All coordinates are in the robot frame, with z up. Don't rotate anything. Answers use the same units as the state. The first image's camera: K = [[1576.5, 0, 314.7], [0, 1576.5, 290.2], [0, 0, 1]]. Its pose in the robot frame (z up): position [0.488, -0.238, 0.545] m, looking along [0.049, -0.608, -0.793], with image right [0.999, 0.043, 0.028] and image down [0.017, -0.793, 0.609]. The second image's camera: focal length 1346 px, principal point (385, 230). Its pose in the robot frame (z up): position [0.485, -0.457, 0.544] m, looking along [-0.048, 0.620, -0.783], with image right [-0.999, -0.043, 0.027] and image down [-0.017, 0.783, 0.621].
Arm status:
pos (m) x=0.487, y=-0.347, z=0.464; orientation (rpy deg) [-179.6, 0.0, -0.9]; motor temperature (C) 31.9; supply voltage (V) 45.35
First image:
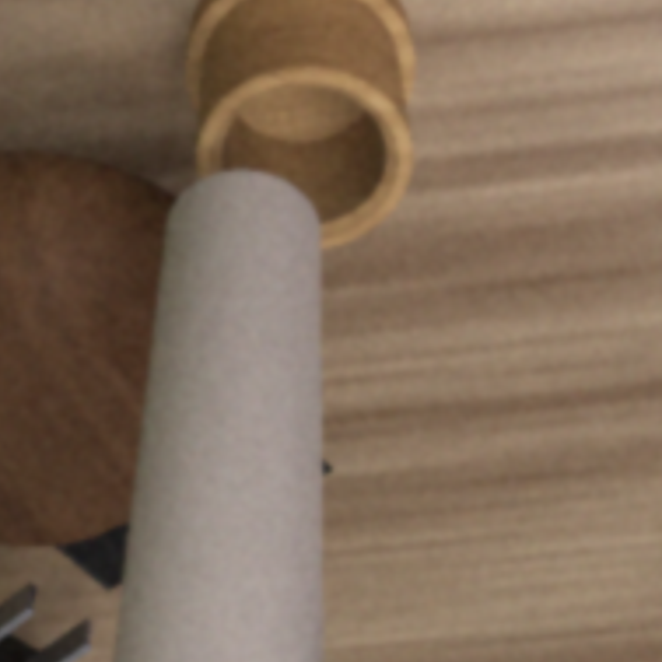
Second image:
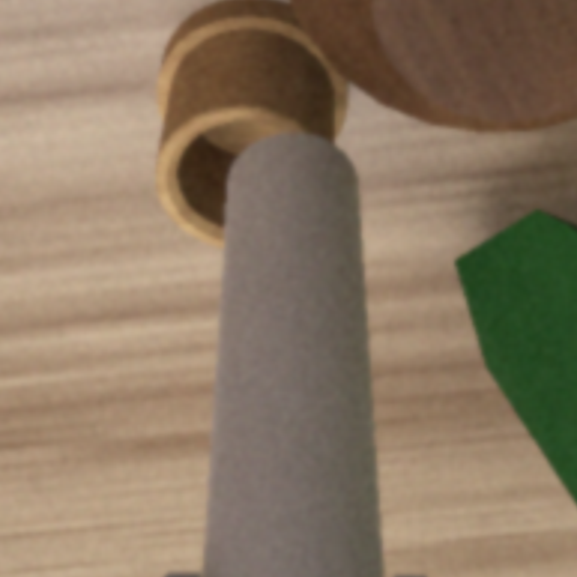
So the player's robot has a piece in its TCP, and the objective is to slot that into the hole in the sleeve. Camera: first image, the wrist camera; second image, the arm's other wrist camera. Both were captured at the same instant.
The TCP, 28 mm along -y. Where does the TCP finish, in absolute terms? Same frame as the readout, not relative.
x=0.487, y=-0.375, z=0.464

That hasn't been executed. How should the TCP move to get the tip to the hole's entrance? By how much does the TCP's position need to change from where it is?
x=0.007, y=0.005, z=-0.008
